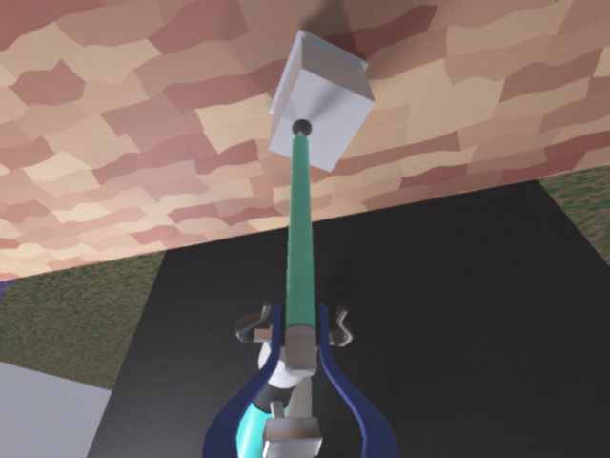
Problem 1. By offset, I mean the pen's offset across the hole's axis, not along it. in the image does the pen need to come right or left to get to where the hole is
right
